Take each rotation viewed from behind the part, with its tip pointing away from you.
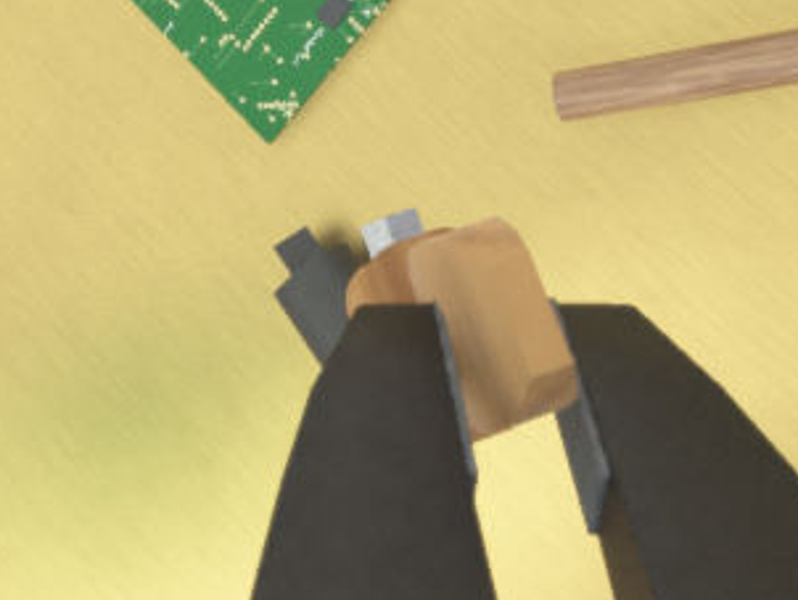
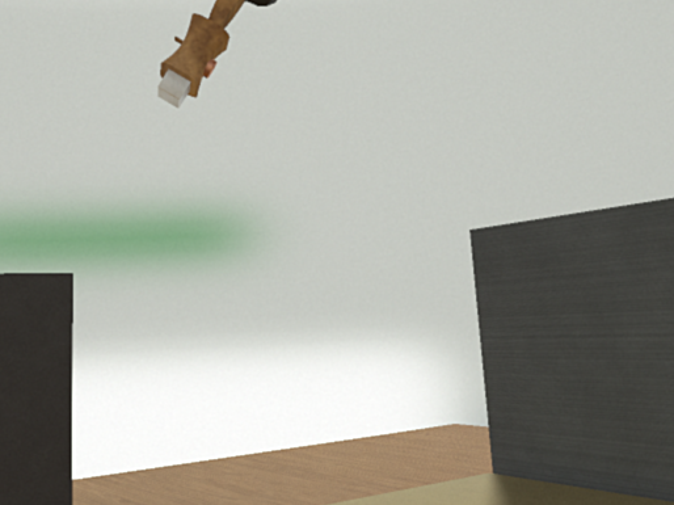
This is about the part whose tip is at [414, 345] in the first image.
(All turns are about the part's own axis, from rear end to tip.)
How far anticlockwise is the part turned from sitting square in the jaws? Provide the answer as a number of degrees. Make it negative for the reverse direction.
+20
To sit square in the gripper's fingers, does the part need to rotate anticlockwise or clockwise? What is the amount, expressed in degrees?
20° clockwise
